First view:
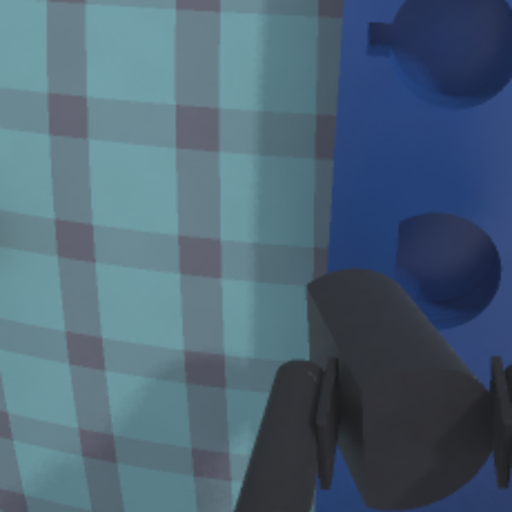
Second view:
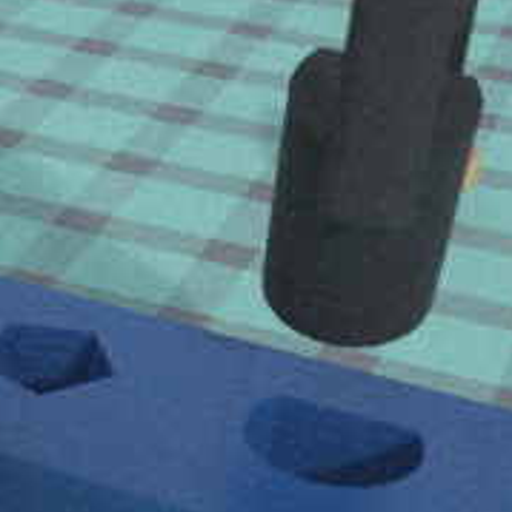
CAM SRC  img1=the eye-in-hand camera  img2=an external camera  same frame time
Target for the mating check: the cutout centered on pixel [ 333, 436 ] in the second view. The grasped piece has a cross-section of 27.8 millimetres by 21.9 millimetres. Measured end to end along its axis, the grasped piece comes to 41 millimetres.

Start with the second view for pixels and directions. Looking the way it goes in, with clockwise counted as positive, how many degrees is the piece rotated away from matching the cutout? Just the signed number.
-5

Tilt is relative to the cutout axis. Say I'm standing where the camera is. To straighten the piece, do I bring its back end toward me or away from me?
Away

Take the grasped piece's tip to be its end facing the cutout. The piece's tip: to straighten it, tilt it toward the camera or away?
Toward, by 19°.

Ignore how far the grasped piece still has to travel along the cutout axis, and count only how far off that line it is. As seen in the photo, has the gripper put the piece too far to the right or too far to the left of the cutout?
It has put it too far to the left.

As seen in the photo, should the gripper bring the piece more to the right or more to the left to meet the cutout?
It should bring it more to the right.

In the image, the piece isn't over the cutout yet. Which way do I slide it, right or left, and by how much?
Right, 2 mm

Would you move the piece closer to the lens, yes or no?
Yes
